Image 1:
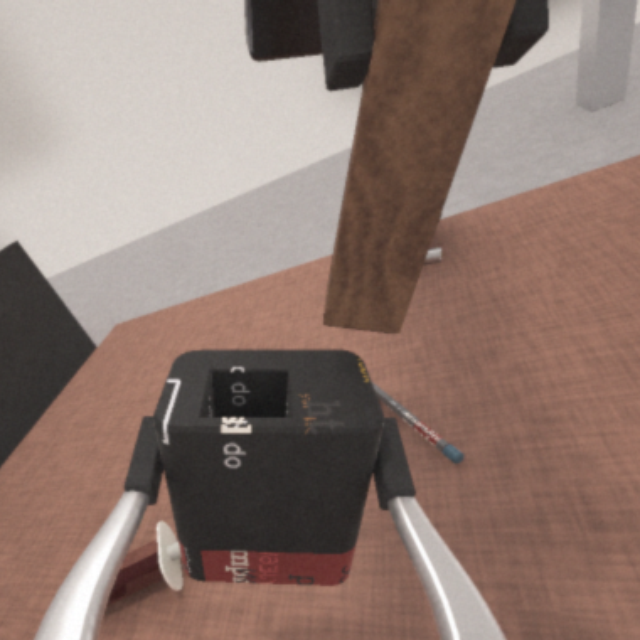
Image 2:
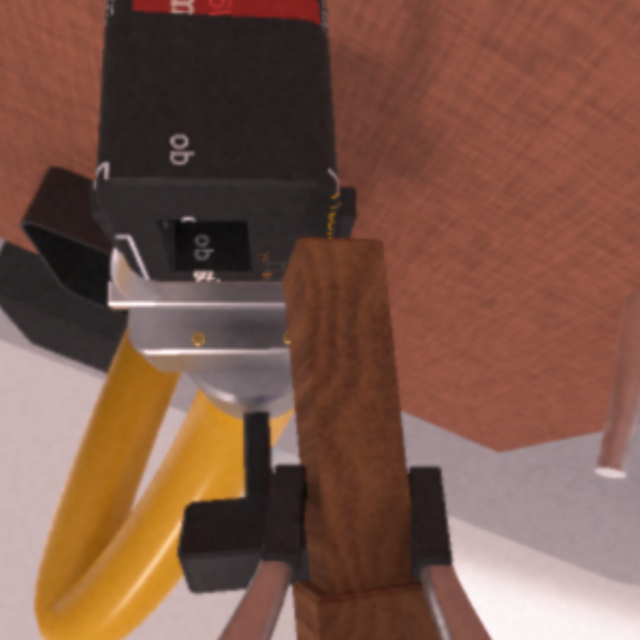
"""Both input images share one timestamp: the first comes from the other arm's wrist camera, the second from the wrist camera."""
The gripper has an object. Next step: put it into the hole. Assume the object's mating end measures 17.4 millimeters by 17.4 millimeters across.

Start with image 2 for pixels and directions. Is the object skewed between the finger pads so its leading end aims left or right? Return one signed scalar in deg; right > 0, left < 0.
-6
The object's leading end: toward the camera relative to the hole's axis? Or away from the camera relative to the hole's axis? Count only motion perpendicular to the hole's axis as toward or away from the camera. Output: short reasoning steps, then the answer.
Image 2: leading end at [329, 256], hole at [208, 249]
Image 1: leading end at [359, 312], hole at [247, 391]
Let g be the gap along the axis, d the offset away from image 2's camera, and s the offset to the right in image 2
s ≈ 27.2 mm
In image 2 it looks -0.7 mm out along the axis: 0.82 g + 0.57 d - 0.07 s = -0.7
In image 1 it looks 18.5 mm out along the axis: 0.83 g - 0.56 d - 0.04 s = 18.5
Solving: g = 12.7 mm, d = -16.2 mm
=> Toward
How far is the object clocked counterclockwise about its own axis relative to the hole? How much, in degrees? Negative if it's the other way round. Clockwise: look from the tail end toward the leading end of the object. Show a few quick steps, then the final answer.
Across its leading end, its midline runs from [294, 255] to [363, 257]
Matched to the hole, that would run from [293, 257] to [364, 254]
So it's rolled about 8° clockwise
=> -8
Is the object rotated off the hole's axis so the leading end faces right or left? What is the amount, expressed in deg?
Left, 3°
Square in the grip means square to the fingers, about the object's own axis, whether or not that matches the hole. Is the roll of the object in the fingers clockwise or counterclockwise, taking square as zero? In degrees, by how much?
Clockwise, 17°
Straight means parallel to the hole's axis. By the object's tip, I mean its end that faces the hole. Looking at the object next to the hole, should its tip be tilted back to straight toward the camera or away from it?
Its tip should be tilted back away from the camera.
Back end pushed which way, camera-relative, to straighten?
Toward the camera.
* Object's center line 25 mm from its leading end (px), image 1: [386, 205]
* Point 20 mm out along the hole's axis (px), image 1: [245, 312]
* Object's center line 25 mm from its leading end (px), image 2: [340, 371]
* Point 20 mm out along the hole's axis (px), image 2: [208, 325]
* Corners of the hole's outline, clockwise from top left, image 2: [157, 221], [247, 222], [251, 273], [174, 273]
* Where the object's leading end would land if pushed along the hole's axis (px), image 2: [326, 204]
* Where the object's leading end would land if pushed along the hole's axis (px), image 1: [352, 357]
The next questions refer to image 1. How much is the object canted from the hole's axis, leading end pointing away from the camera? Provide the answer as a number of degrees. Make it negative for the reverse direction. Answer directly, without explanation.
8
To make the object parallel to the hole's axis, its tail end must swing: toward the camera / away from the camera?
Away
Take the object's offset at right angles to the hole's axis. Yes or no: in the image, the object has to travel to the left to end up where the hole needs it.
Yes
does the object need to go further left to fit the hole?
yes
